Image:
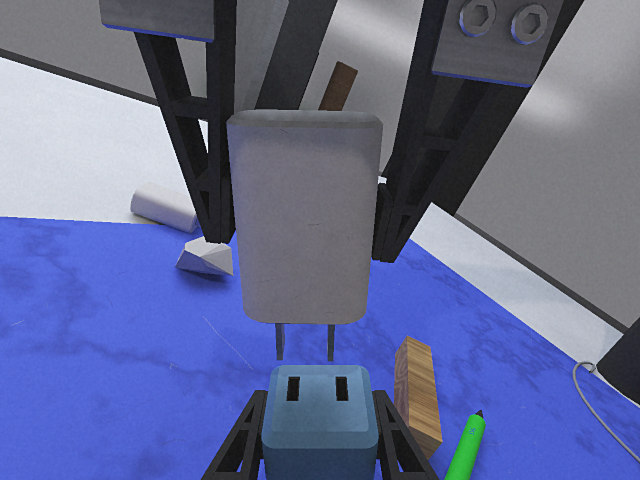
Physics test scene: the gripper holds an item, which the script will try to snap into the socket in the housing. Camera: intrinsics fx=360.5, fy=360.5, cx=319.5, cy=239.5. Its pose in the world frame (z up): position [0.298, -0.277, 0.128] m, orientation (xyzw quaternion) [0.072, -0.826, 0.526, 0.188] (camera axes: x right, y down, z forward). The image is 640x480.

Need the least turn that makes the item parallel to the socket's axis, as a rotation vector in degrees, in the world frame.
[0, 1, 0]
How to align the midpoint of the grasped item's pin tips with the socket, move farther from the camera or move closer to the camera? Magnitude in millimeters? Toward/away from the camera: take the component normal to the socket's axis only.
3 mm closer
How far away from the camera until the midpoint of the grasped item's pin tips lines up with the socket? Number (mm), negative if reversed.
-3
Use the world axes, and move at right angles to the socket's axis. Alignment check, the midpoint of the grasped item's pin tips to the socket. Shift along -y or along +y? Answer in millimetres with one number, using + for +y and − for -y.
+3
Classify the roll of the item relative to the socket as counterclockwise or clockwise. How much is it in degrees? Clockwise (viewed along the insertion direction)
0°
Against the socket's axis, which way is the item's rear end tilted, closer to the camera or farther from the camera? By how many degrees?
0°
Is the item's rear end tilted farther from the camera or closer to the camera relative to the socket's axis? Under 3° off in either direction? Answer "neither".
neither
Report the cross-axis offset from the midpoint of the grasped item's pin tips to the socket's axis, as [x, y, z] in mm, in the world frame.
[-2.6, 3.3, 1.1]
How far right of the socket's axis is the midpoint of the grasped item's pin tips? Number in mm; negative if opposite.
-3
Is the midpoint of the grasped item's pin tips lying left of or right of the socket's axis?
left
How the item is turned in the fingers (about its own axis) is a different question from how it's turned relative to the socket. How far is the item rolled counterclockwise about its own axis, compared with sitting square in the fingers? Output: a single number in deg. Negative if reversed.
0
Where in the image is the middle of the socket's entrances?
(317, 388)
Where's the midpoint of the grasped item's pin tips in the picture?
(305, 353)
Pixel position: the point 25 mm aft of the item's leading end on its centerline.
(305, 269)
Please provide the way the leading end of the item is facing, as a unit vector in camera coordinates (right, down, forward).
[-0.02, 0.90, 0.43]
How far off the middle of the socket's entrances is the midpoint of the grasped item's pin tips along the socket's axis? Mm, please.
9 mm
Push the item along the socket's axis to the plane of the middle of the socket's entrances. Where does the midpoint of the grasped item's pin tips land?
(306, 379)
